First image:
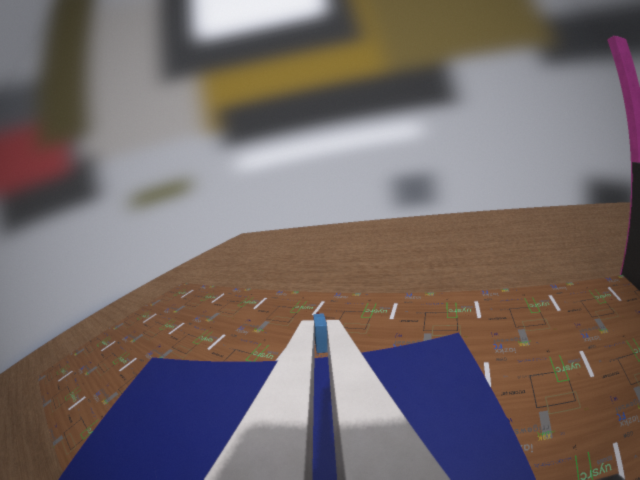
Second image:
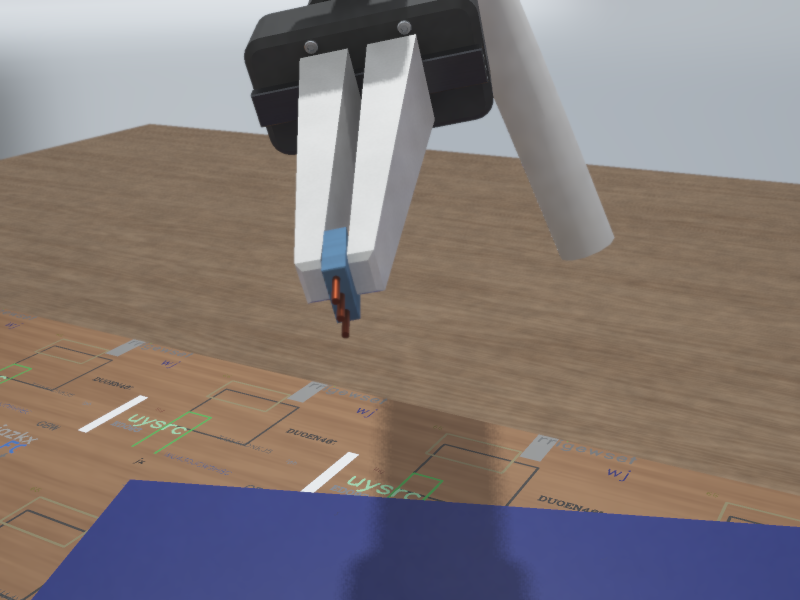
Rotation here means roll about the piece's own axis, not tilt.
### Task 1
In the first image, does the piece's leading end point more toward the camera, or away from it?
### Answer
Away

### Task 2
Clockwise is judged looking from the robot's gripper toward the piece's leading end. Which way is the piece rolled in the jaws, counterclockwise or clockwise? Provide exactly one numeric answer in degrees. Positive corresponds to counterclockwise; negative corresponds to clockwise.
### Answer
1

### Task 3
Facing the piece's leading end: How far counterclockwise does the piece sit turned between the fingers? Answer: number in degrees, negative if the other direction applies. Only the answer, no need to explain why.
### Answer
-1
